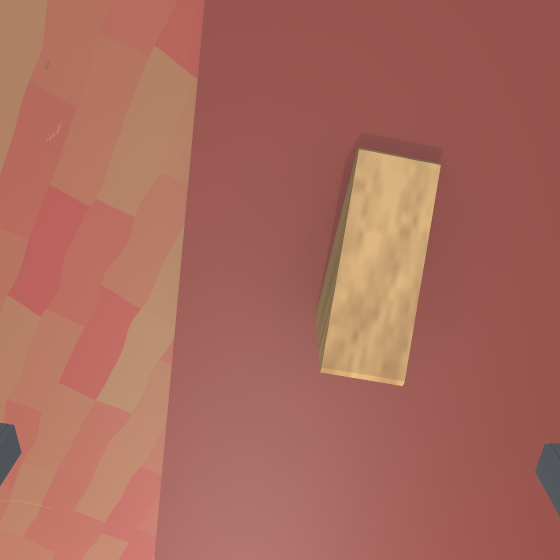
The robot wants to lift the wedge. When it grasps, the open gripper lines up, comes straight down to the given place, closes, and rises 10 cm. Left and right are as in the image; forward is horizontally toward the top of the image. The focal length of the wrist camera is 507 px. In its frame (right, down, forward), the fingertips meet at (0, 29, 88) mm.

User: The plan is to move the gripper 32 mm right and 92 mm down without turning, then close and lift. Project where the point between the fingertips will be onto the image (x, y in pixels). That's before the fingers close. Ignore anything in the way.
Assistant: (380, 245)

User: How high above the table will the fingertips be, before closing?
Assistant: 12 mm

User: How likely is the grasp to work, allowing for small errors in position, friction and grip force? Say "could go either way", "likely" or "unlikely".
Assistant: likely

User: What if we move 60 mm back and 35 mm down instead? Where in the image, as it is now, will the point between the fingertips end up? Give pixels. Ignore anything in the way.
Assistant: (281, 514)

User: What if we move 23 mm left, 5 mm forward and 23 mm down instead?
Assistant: (169, 346)
